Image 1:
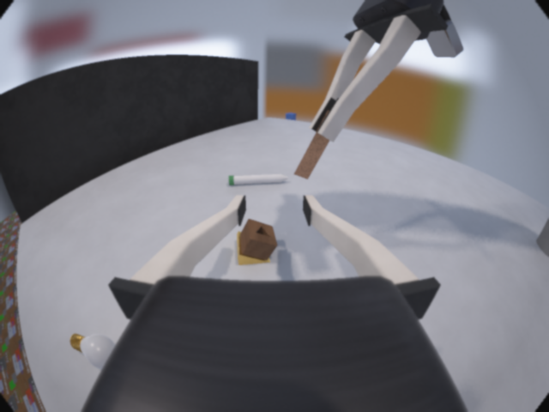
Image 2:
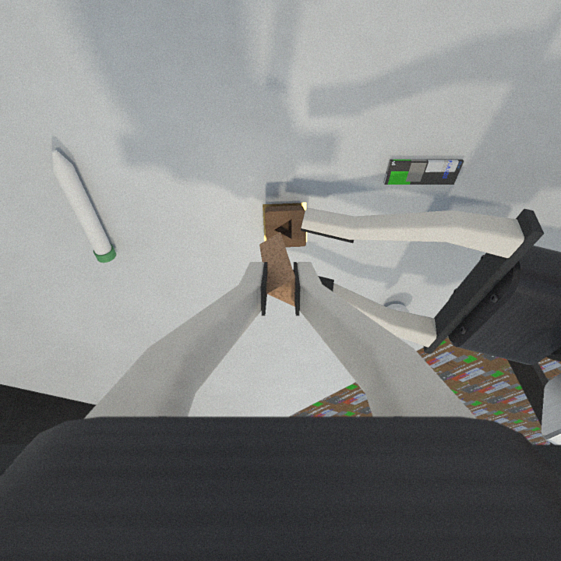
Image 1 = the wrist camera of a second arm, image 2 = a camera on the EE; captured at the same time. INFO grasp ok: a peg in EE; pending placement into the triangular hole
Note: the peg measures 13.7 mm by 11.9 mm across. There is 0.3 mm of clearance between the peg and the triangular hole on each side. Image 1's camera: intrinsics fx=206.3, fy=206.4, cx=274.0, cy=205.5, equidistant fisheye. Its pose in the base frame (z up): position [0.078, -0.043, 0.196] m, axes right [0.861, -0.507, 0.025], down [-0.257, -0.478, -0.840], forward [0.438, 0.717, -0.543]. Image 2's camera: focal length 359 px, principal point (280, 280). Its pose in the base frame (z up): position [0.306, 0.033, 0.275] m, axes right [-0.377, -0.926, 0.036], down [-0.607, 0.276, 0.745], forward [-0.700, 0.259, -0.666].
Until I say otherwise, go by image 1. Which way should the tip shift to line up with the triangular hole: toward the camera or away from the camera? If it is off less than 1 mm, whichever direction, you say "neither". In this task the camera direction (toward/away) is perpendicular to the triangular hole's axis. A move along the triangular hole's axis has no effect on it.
toward
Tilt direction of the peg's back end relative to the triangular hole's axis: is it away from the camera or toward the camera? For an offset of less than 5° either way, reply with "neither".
toward
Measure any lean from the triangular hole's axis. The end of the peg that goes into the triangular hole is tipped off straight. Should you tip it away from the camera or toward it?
toward
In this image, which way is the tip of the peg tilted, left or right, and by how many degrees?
Right, 2 degrees
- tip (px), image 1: (299, 174)
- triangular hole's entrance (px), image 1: (262, 231)
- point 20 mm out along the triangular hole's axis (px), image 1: (272, 215)
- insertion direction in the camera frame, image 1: [-0.47, 0.78, 0.42]
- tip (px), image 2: (273, 243)
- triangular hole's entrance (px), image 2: (285, 229)
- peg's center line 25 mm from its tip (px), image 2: (277, 261)
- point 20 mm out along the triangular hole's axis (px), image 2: (286, 236)
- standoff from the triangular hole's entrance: 60.6 mm
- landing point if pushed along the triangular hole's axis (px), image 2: (273, 221)
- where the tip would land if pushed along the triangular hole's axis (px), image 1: (267, 227)
